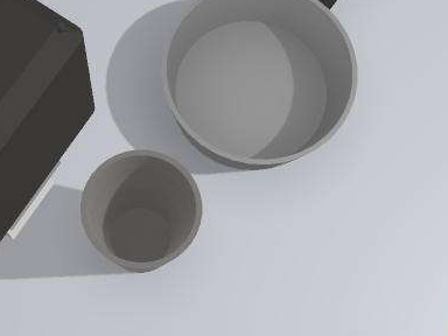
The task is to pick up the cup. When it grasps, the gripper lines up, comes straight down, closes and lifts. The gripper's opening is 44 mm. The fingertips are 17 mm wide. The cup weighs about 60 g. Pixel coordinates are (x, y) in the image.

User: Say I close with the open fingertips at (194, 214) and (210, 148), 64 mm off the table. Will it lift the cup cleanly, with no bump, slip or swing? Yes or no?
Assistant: No
